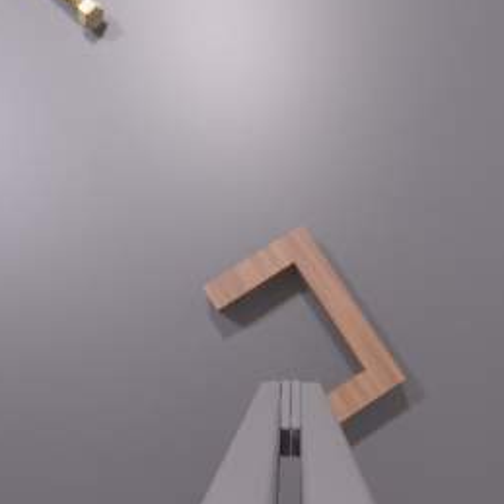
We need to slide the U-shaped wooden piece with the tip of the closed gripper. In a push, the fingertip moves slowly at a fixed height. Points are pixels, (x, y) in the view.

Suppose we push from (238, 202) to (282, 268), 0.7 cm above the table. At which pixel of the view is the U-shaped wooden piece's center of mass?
(316, 325)

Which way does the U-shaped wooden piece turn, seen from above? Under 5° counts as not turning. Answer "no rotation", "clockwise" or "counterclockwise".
no rotation
